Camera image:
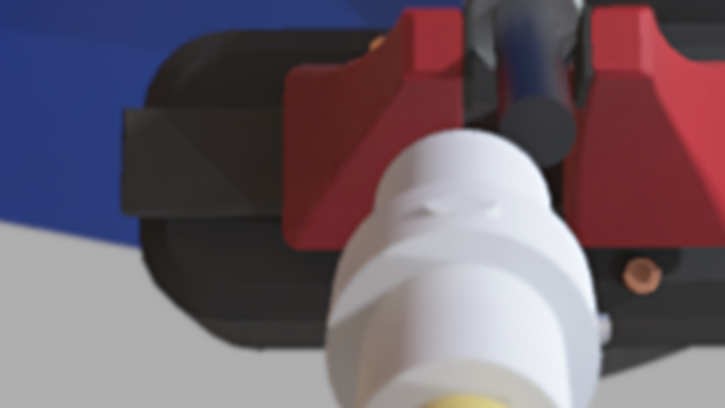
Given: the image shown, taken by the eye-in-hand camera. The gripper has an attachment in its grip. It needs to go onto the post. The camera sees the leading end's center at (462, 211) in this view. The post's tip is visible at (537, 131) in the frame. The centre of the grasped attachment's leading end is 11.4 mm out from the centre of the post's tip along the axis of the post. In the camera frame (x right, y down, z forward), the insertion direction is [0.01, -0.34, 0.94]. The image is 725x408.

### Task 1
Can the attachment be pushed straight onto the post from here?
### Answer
No. Shift the attachment 7 mm right and 3 mm toward the camera. Then push it straight on.
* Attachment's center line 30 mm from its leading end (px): (462, 372)
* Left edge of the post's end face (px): (499, 134)
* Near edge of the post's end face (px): (535, 95)
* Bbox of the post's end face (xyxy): [499, 95, 575, 167]
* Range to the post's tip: 16.6 cm
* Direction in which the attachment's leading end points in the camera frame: [0.02, -0.33, 0.94]
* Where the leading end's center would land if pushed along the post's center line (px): (461, 163)
